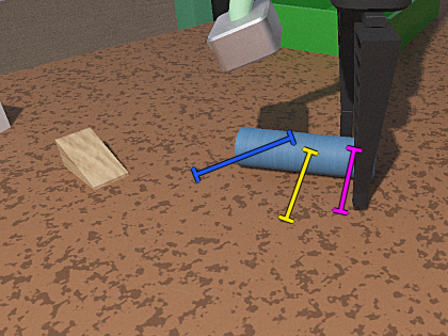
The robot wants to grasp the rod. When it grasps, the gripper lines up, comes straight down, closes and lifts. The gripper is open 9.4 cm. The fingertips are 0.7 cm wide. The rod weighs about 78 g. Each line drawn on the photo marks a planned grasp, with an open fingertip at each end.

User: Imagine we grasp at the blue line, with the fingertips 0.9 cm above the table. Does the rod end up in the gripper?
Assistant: No.
